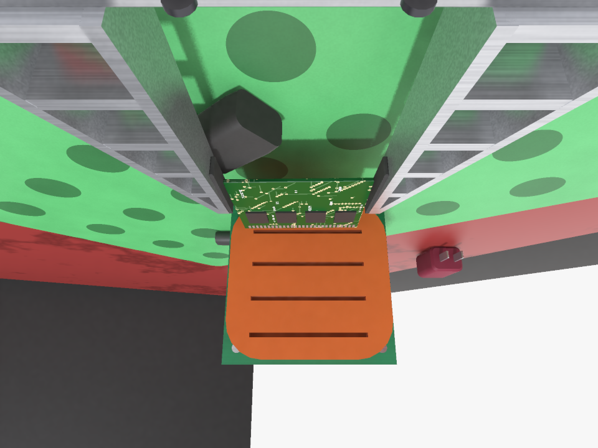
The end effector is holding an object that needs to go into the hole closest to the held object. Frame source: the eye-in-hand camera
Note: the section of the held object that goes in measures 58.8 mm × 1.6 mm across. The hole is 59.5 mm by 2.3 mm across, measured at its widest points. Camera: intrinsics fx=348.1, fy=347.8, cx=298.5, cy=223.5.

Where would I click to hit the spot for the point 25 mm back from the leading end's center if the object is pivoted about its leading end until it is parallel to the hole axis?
x=301, y=209
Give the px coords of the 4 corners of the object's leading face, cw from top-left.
x=247, y=225, x=354, y=224, x=355, y=227, x=246, y=228
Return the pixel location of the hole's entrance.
x=307, y=231
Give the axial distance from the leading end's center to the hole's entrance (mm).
8.4
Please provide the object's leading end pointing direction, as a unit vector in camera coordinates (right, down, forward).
[0.02, 0.36, 0.93]
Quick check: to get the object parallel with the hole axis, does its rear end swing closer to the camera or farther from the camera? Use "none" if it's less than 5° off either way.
none
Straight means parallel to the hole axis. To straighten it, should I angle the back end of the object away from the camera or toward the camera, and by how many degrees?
Toward the camera, 2 degrees
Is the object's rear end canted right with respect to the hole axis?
No
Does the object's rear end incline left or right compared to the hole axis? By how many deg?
2° left
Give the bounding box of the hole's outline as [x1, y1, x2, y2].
[254, 229, 361, 233]
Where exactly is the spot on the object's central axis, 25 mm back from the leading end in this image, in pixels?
x=299, y=207
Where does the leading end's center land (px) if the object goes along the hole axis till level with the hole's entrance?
x=300, y=231
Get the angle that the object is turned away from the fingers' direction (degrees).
3
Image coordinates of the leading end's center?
x=300, y=226
